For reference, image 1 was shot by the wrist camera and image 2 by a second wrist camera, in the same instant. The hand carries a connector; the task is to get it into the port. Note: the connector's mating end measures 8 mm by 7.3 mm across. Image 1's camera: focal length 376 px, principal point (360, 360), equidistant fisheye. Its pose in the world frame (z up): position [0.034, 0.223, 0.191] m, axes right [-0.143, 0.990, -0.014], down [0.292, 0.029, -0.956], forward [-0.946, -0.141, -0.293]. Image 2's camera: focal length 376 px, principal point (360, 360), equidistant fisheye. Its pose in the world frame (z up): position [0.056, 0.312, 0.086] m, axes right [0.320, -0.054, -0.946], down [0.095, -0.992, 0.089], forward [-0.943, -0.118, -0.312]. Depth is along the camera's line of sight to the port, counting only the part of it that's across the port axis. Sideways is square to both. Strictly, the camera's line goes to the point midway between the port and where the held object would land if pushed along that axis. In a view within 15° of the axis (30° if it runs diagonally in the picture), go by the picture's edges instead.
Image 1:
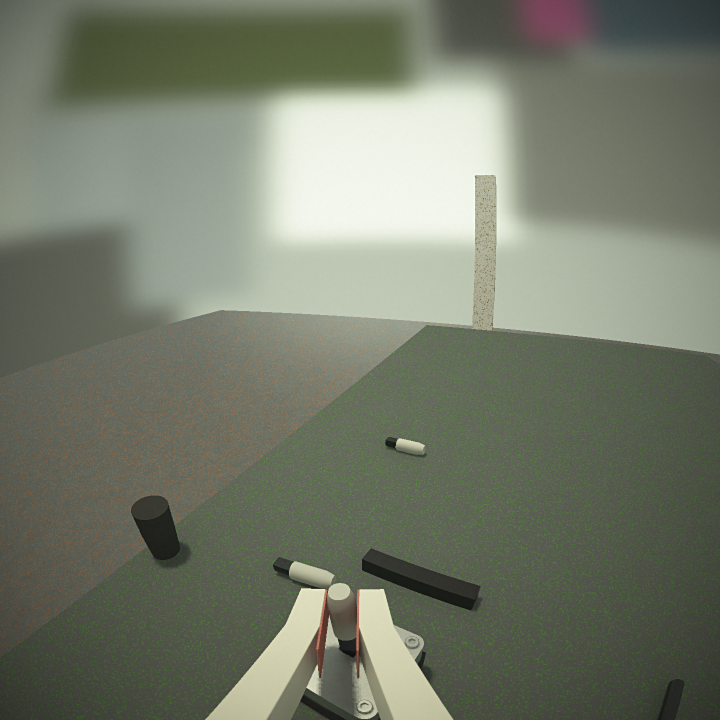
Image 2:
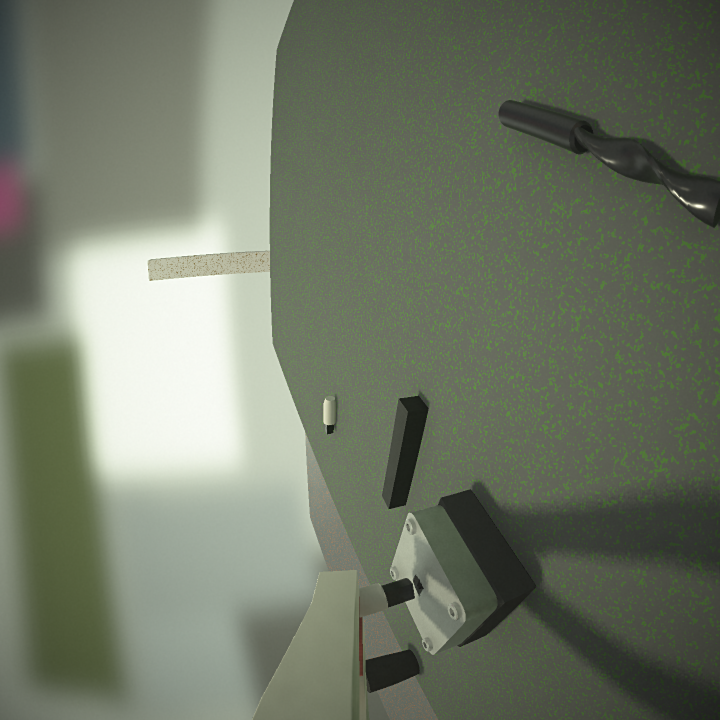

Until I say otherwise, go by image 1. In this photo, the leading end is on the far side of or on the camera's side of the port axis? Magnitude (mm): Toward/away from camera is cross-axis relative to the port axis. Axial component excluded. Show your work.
Image 1: leading end at (350, 644), port at (350, 647)
Image 2: leading end at (410, 586), port at (417, 584)
Let g be the gap along the axis, d the offset away from image 1's camera, and s the offset to the right in image 1
s ≈ 0.0 mm
In image 1 it looks 1.6 mm out along the axis: 0.49 g + 0.87 d = 1.6
In image 2 it looks 3.0 mm out along the axis: 0.94 g + 0.29 d - 0.18 s = 3.0
Solving: g = 3.2 mm, d = 0.1 mm
Answer: far side, 0.1 mm

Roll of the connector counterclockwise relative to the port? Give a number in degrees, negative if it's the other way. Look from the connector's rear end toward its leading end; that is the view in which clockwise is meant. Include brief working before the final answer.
Across its leading end, its midline runs from (341, 644) to (359, 643)
Matched to the port, that would run from (342, 640) to (357, 647)
So it's rolled about 33° counterclockwise
Answer: 33

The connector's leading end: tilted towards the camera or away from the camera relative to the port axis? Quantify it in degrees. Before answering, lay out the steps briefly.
If it were straight, the connector would be seen about 30° from end-on
It's seen about 33° from end-on
Its rear end leans 33 - 30 = 3° away from the camera, so its leading end points towards the camera
Answer: towards, 3°
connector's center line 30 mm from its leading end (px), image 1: (341, 605)
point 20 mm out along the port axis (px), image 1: (348, 625)
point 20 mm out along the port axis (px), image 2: (372, 598)
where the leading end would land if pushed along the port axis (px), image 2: (417, 584)
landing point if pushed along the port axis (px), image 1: (350, 647)
